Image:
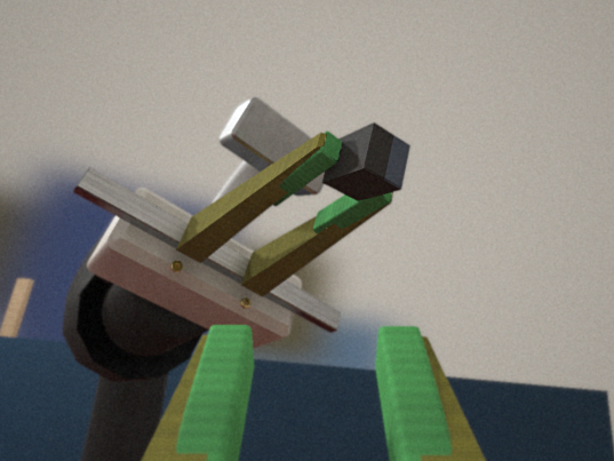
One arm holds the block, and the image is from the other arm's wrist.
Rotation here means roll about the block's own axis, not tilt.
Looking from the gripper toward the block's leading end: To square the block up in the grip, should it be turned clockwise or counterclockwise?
counterclockwise

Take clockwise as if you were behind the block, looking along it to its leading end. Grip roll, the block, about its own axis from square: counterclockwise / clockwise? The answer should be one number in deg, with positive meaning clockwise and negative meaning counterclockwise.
9
